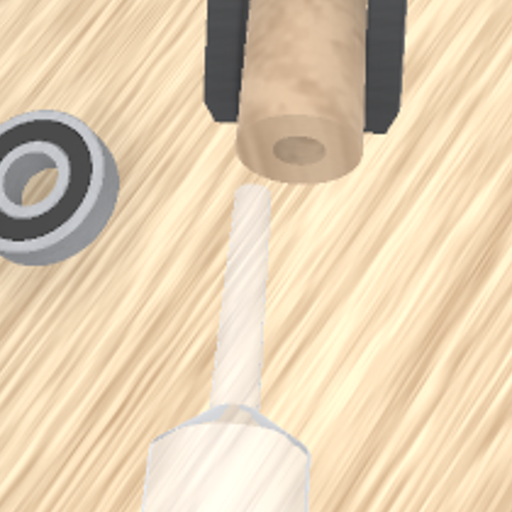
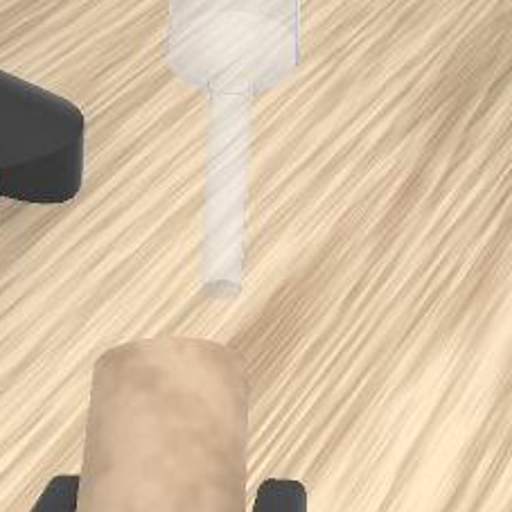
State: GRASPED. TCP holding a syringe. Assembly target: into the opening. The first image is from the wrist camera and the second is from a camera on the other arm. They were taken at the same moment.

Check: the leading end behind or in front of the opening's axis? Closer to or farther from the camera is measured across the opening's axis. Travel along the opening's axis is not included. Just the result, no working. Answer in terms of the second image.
In front
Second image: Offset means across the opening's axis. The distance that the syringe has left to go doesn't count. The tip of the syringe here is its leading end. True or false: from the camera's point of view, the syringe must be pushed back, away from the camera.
True
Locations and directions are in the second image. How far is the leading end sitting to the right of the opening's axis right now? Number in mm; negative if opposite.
3.2
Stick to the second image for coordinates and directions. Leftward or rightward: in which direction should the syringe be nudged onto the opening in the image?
Leftward
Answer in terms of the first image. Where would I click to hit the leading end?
[253, 193]
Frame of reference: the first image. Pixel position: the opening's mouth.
[299, 150]
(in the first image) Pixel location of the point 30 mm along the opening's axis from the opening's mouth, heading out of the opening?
[276, 508]
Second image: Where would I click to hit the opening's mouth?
[172, 371]
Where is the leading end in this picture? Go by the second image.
[221, 289]
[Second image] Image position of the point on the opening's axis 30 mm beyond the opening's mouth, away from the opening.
[197, 38]
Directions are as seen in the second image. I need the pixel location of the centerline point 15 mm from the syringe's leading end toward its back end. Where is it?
[229, 118]
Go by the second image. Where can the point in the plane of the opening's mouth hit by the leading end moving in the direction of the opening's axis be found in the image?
[217, 358]
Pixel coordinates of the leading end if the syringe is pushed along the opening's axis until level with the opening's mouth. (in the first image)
[258, 139]
